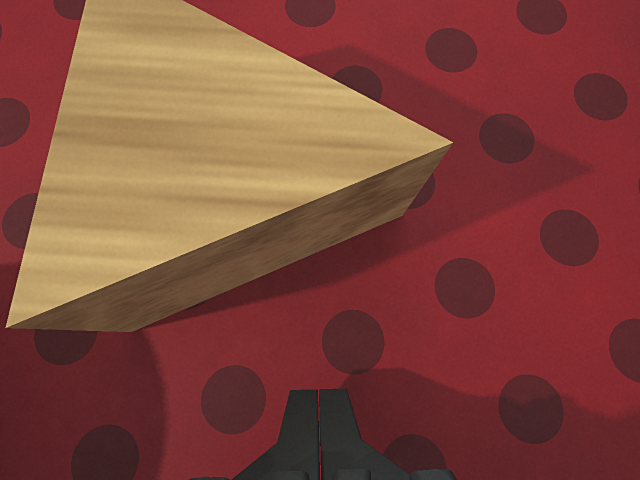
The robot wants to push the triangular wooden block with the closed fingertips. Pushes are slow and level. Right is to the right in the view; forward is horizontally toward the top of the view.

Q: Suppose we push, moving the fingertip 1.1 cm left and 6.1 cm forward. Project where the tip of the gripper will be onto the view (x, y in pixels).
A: (276, 165)

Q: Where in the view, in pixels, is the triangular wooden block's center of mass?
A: (217, 175)

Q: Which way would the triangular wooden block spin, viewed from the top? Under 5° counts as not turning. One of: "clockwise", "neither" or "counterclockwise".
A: counterclockwise
